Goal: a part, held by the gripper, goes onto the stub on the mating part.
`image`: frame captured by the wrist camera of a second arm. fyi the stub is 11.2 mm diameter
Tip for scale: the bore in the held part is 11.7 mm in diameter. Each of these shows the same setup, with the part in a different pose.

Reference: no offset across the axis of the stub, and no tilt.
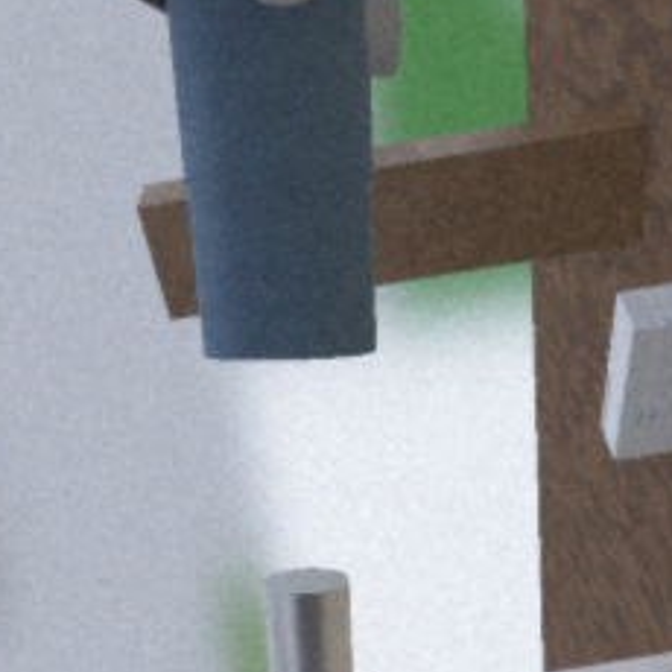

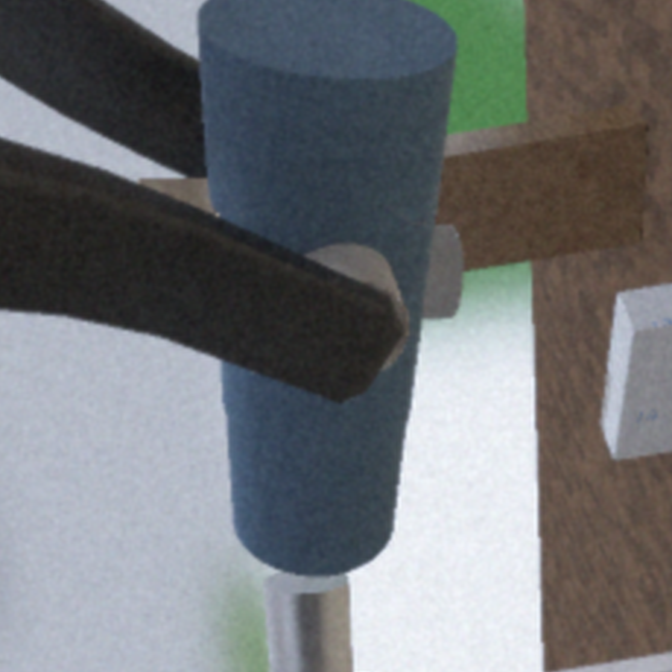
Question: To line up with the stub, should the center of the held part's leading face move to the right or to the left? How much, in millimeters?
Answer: left, 1.5 mm
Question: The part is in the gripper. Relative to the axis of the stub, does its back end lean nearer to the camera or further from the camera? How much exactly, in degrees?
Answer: nearer, 30°
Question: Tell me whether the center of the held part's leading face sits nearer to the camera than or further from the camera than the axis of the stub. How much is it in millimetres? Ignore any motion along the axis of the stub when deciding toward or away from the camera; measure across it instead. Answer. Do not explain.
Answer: nearer, 0.3 mm
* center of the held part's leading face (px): [314, 519]

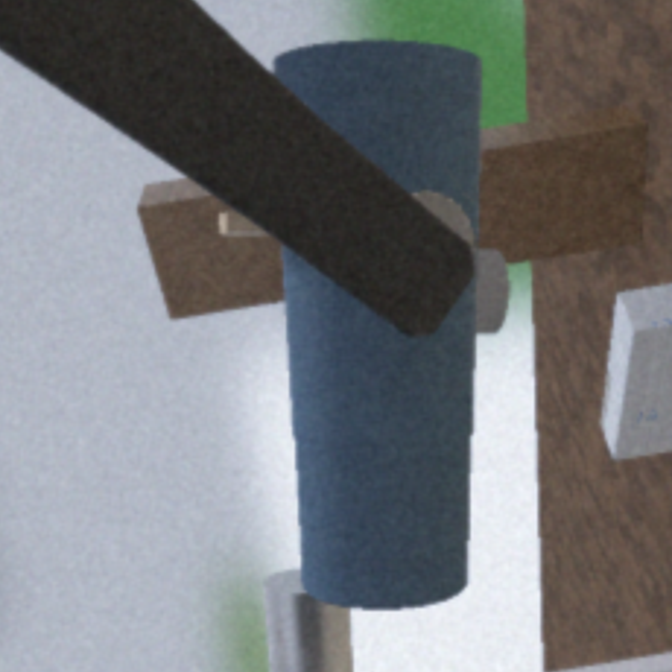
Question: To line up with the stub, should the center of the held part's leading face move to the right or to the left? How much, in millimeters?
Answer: left, 9.9 mm
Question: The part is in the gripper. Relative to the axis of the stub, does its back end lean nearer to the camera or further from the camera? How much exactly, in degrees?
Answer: 0°
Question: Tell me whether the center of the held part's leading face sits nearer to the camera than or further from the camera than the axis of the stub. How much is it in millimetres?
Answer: nearer, 7.6 mm
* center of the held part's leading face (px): [385, 583]

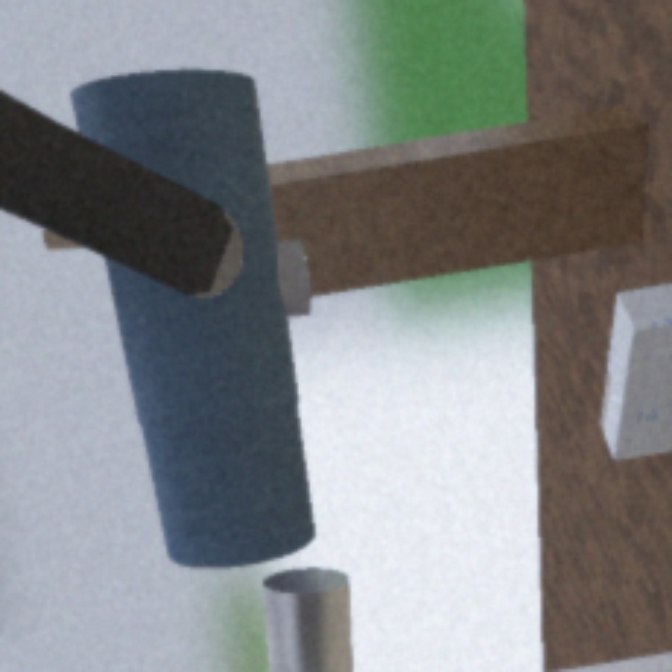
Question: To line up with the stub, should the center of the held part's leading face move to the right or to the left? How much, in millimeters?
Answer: right, 8.0 mm
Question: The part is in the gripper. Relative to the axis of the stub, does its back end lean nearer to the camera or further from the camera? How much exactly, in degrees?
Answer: 0°
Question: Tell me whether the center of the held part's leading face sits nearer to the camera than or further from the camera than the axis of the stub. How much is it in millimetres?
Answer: further, 9.6 mm
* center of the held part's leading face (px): [243, 545]

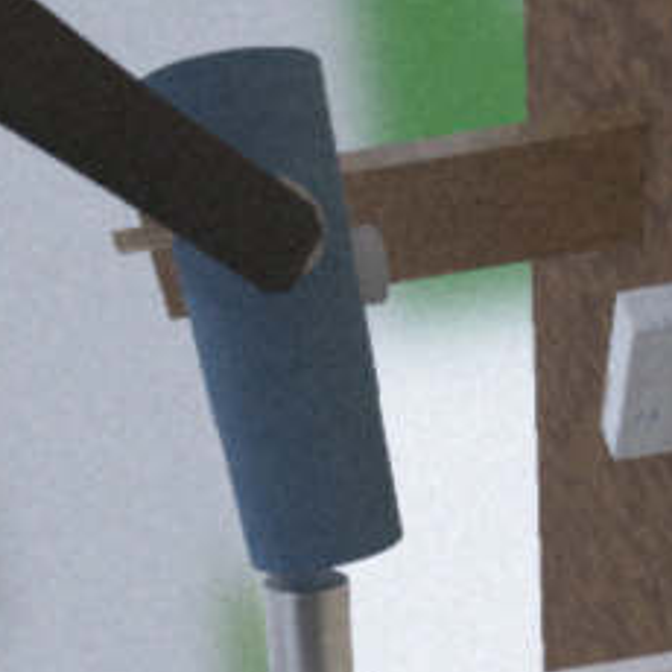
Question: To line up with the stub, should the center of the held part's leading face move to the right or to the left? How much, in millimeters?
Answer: left, 3.0 mm
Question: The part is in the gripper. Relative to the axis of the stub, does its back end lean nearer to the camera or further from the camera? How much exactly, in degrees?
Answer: further, 3°
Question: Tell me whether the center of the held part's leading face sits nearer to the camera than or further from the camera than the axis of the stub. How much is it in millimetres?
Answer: further, 1.8 mm
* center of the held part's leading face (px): [327, 550]
